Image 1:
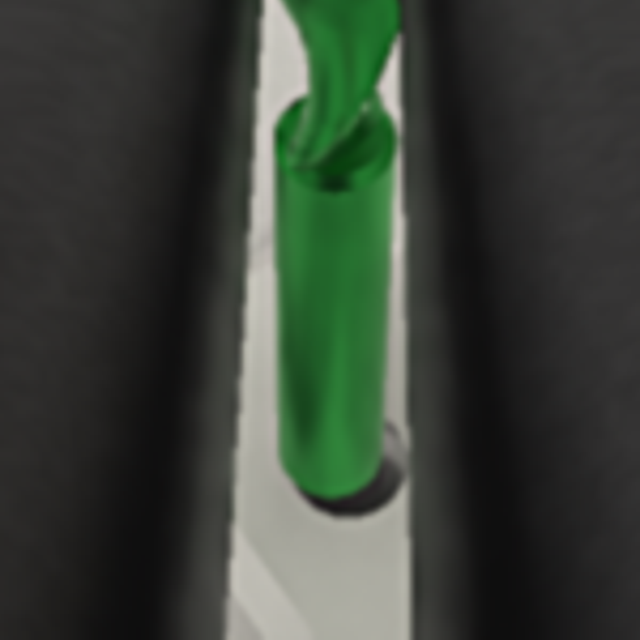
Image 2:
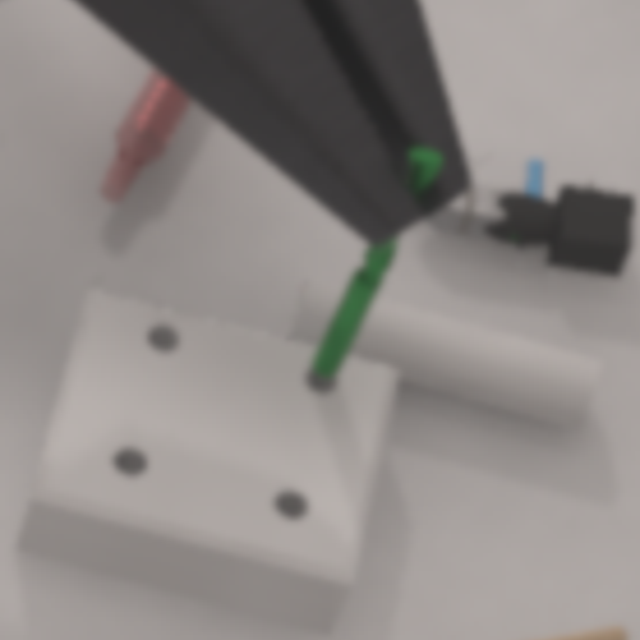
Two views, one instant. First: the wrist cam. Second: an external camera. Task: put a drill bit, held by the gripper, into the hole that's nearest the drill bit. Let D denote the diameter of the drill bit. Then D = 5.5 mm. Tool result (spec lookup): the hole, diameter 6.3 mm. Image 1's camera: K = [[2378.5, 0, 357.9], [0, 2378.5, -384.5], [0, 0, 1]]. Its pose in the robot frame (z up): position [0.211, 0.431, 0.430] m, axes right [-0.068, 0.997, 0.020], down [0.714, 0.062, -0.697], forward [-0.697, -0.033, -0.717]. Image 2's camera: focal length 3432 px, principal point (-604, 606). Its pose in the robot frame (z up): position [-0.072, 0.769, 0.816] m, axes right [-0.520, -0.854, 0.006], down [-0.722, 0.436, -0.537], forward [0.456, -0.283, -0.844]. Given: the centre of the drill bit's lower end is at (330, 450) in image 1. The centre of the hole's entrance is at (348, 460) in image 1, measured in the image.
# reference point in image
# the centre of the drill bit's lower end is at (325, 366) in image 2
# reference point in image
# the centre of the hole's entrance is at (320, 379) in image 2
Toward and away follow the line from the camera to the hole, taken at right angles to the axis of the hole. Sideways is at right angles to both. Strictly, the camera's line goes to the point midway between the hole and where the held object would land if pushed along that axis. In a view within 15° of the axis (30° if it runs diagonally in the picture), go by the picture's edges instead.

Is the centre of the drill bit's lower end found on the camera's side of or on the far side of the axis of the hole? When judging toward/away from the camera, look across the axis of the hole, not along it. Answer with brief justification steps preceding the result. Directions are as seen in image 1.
Image 1: leading end at (330, 450), hole at (348, 460)
Image 2: leading end at (325, 366), hole at (320, 379)
Let g be the gap along the axis, d the offset away from image 1's camera, and s the offset to the right in image 1
s ≈ -0.9 mm
In image 1 it looks 0.4 mm out along the axis: 0.42 g + 0.91 d + 0.01 s = 0.4
In image 2 it looks 2.5 mm out along the axis: 0.63 g - 0.4 d - 0.66 s = 2.5
Solving: g = 2.6 mm, d = -0.7 mm
=> camera's side
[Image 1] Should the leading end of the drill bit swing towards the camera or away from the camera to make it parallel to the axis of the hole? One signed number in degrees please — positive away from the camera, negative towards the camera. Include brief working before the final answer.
If it were straight, the drill bit would be seen about 25° from end-on
It's seen about 28° from end-on
Its tail end leans 28 - 25 = 3° away from the camera, so its leading end points towards the camera
=> 3
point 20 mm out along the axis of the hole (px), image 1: (355, 269)
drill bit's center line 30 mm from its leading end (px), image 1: (335, 105)
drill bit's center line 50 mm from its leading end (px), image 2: (405, 200)
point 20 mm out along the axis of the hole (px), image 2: (346, 313)
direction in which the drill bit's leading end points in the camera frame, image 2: [-0.04, 0.50, 0.86]
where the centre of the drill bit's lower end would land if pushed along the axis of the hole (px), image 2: (322, 374)
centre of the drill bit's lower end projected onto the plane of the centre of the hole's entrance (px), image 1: (329, 472)
